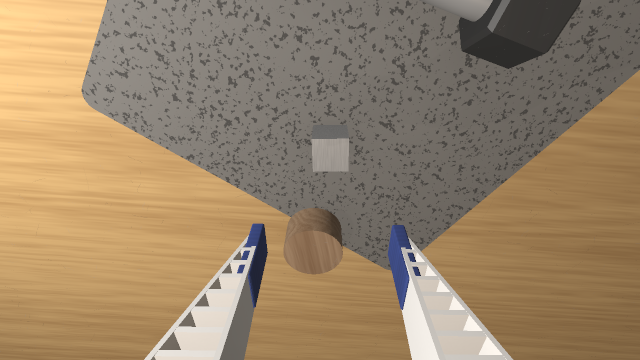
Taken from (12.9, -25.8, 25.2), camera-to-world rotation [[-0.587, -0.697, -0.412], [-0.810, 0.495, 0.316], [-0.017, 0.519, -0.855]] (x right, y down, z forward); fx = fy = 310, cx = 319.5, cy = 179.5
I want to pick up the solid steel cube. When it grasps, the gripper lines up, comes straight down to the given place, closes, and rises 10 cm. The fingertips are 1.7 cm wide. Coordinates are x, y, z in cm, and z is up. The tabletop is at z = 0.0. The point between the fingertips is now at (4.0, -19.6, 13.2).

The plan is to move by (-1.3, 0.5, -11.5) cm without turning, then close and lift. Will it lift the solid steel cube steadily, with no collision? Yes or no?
Yes

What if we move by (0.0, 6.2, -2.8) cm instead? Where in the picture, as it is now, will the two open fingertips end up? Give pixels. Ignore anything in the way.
(201, 251) and (298, 252)

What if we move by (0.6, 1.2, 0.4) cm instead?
(238, 247) and (363, 248)
